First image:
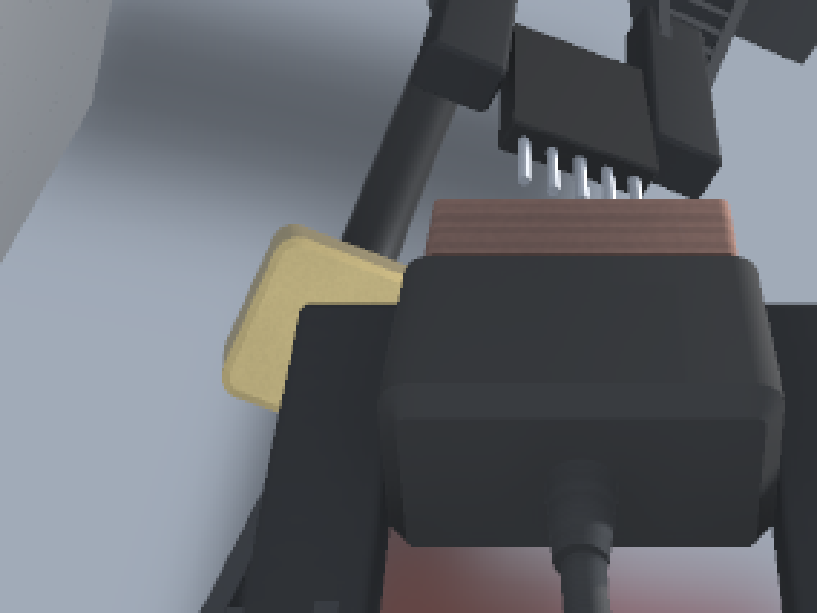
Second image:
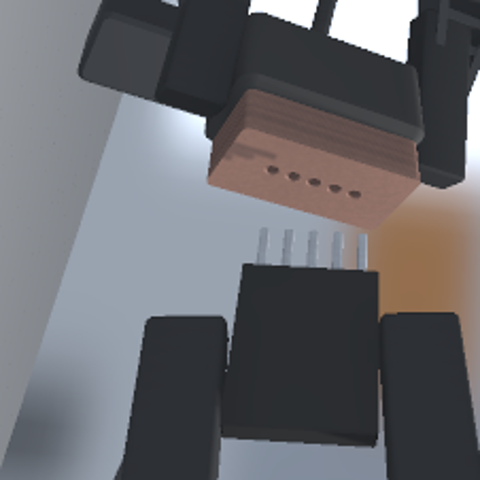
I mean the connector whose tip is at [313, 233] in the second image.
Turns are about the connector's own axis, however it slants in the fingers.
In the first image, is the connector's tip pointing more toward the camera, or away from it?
Toward
